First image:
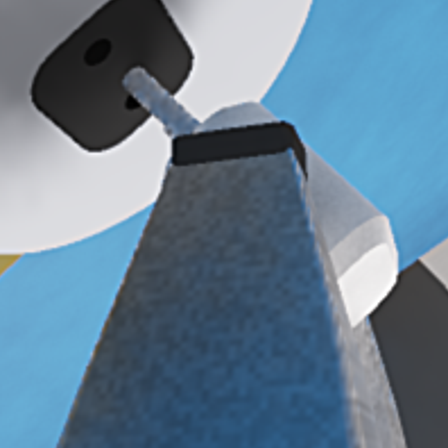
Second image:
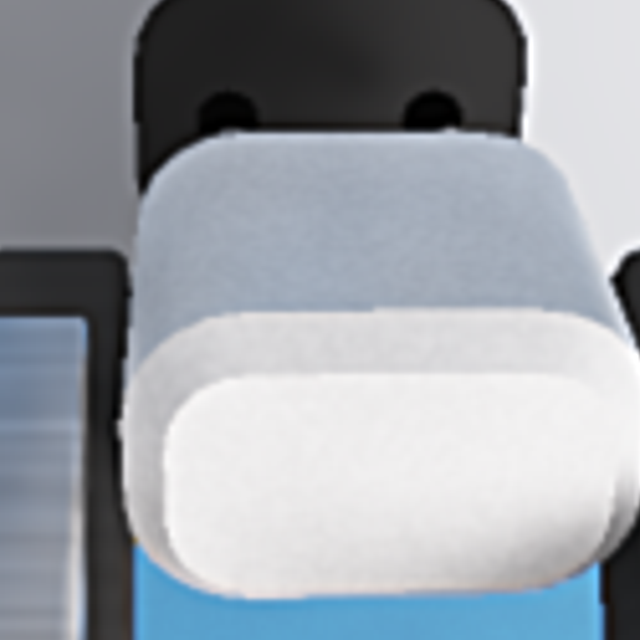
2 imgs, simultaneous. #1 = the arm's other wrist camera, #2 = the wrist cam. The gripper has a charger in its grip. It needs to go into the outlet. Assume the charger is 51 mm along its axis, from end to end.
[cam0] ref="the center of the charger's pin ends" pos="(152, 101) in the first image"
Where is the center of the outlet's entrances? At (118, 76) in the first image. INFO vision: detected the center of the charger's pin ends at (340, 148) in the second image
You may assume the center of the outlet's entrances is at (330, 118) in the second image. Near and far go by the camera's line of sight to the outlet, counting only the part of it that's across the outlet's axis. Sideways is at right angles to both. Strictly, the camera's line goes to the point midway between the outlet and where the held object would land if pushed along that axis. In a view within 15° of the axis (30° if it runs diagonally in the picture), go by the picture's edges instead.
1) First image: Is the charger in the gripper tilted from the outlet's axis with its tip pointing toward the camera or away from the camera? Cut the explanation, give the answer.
away

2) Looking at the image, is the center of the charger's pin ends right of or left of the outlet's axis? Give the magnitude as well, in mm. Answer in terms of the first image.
right, 1 mm

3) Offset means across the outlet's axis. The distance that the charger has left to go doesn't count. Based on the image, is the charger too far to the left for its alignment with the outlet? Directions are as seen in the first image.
No

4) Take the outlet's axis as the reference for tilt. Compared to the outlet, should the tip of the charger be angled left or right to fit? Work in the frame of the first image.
Right.

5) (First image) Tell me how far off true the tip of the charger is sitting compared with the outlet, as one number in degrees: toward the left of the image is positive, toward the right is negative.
2.0°

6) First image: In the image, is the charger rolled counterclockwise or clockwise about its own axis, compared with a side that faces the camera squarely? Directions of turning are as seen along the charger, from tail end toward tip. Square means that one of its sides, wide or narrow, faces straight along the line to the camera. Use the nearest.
clockwise

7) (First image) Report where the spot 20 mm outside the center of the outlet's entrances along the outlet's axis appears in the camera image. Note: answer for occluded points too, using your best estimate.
(183, 144)

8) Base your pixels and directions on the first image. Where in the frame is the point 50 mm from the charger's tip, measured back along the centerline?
(349, 293)

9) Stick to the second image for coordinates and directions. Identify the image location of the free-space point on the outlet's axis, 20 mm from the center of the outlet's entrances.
(352, 220)

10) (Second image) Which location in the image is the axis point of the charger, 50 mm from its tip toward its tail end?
(391, 476)

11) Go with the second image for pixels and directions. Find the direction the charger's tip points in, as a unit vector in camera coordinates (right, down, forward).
[-0.01, -0.57, 0.82]

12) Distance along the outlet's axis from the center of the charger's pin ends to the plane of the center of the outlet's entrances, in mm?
9 mm

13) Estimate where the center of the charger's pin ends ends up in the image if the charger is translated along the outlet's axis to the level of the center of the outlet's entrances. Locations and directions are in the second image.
(331, 105)

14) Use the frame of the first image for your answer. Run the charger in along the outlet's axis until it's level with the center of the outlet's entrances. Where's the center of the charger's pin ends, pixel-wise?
(124, 71)
